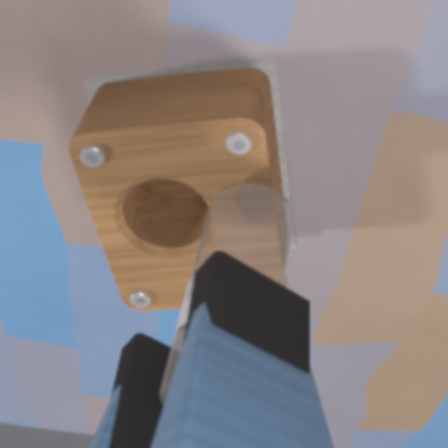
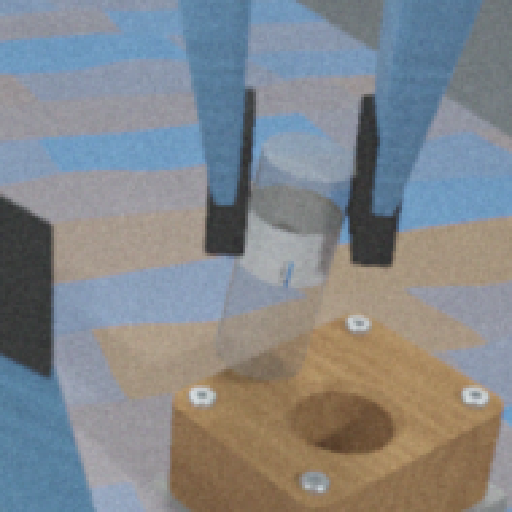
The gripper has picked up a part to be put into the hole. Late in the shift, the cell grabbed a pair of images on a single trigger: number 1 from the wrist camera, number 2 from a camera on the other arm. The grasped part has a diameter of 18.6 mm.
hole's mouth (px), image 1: [165, 219]
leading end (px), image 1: [252, 211]
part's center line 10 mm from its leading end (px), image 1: [245, 245]
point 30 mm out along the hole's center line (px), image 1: [142, 316]
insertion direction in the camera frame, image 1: [0.01, -0.74, 0.67]
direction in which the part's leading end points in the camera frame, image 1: [0.11, -0.80, 0.59]
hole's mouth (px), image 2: [343, 415]
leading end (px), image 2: [257, 356]
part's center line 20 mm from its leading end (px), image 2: [278, 277]
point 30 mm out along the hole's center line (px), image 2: [359, 289]
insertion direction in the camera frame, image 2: [0.01, 0.86, 0.52]
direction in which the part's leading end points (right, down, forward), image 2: [-0.12, 0.83, 0.54]
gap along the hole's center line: 3.9 mm
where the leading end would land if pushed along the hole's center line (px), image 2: [256, 371]
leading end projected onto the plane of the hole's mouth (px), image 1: [254, 200]

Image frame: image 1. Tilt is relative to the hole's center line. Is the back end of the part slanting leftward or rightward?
It slants leftward.

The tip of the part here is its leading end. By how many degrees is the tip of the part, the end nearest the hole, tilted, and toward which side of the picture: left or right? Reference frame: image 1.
4° to the right

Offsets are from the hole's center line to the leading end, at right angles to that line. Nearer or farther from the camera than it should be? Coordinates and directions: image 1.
nearer

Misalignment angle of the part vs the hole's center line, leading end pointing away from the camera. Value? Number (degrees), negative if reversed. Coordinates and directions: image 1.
-7
